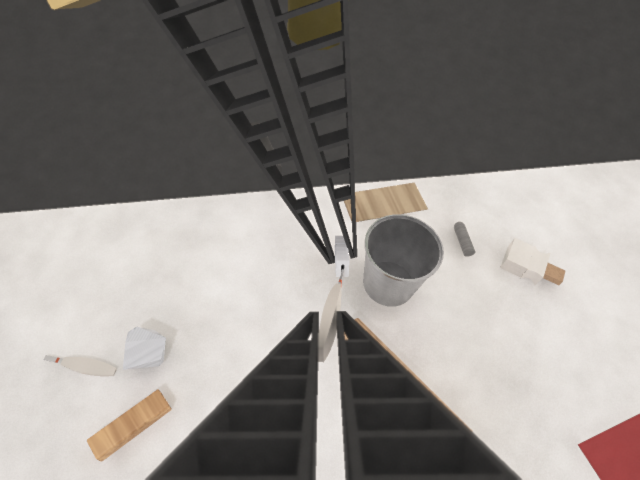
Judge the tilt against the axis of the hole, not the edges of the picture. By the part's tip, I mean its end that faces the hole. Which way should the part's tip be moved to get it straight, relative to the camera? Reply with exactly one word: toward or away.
toward
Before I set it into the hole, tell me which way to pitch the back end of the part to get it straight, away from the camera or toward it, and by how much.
Away from the camera by 4°
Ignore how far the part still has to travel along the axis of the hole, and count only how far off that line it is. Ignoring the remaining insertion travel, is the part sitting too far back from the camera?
No.
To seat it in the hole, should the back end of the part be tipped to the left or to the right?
right
